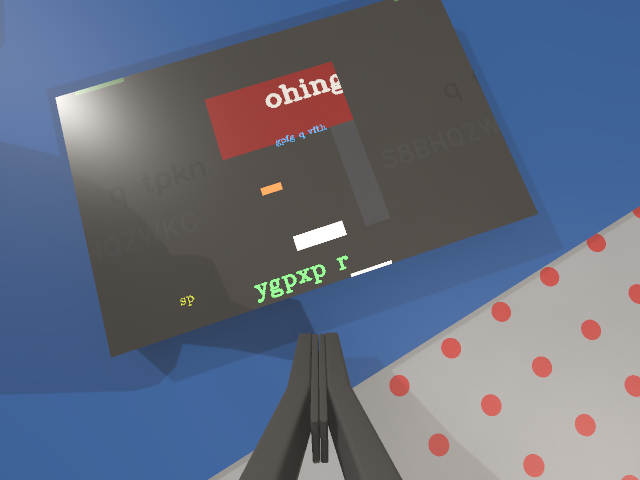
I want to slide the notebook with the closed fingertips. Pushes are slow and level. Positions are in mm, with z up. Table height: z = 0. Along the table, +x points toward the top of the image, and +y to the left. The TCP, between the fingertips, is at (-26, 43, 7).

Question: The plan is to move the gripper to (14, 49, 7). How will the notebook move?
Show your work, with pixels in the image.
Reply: The push goes from (319, 352) to (300, 233).
In the image, it goes mostly up.
The center of mass is at (290, 161).
The push's line passes through the center of mass.
Pushing up, through the center of mass, slides it with almost no turn.
Answer: It slides along with almost no turn.
